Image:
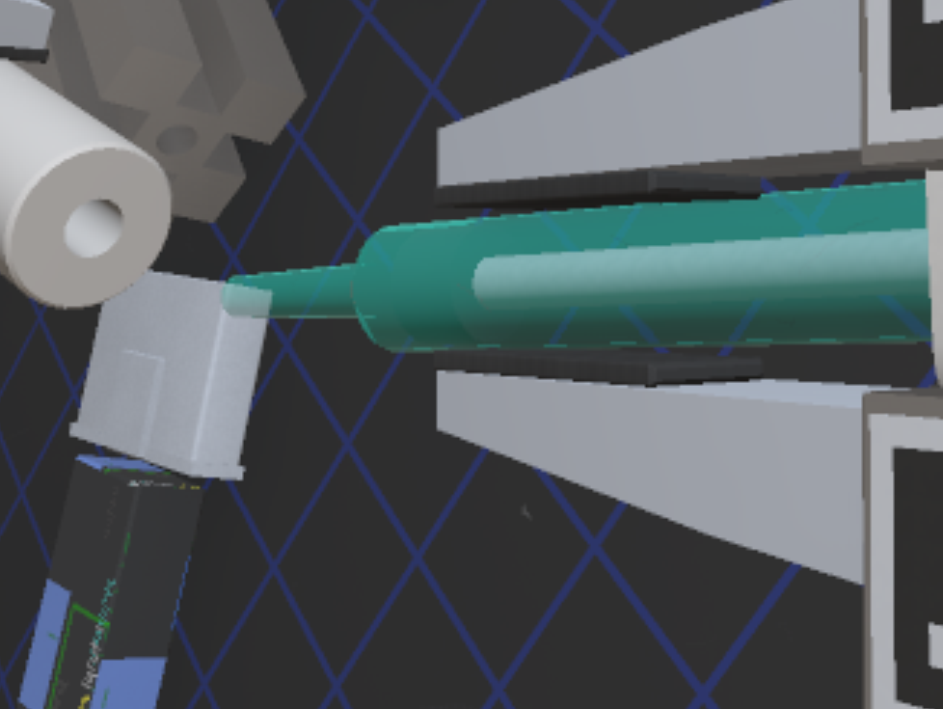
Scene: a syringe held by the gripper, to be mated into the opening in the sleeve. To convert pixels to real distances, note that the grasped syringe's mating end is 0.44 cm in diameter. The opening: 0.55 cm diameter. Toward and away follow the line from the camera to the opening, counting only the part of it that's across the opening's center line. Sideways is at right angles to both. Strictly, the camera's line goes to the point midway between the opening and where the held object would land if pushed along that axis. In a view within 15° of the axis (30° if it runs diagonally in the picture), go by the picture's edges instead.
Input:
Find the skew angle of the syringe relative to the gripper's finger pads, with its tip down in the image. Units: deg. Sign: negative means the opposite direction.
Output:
2.4
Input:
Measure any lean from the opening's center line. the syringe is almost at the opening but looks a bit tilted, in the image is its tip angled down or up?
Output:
its tip is angled down.
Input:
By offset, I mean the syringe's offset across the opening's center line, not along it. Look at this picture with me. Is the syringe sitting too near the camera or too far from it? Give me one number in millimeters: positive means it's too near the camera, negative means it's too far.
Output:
-6 mm
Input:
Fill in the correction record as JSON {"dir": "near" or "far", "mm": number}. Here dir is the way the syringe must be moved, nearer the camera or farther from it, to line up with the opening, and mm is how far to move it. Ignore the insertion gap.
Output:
{"dir": "near", "mm": 6}
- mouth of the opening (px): (94, 228)
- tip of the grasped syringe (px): (237, 297)
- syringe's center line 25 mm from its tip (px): (456, 285)
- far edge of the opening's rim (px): (114, 243)
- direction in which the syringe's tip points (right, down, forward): [-0.81, 0.07, 0.58]
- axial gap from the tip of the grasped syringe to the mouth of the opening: 12 mm
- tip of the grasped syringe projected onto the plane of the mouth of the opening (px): (158, 240)
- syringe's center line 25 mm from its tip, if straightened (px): (423, 432)
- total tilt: 26.3 deg
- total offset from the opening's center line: 7 mm
